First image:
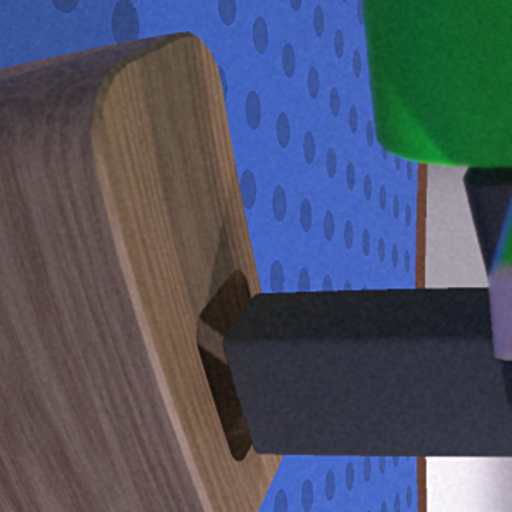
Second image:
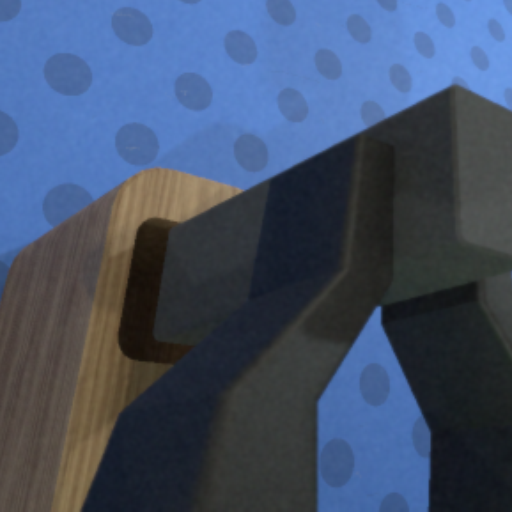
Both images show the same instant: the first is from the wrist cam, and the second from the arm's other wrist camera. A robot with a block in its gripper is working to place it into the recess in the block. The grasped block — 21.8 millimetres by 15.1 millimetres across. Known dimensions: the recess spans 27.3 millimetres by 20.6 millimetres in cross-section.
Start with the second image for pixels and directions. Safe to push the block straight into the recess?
Yes. It's lined up and straight, so push it straight in.
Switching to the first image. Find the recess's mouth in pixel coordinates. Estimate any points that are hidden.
[238, 365]
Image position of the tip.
[254, 373]
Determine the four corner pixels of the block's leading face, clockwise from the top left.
[255, 294], [282, 402], [255, 454], [221, 340]
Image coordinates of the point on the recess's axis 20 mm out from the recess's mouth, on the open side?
[353, 364]
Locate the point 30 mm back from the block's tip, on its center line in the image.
[436, 372]
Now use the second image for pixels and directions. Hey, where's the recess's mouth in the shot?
[177, 290]
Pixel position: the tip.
[196, 287]
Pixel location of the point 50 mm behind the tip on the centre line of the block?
[358, 225]
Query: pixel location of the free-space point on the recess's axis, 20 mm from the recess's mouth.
[230, 269]
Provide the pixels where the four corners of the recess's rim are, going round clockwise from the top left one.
[139, 213], [231, 234], [215, 369], [113, 358]
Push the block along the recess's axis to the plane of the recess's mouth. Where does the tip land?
[187, 291]
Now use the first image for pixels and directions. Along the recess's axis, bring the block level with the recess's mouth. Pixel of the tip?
[234, 374]
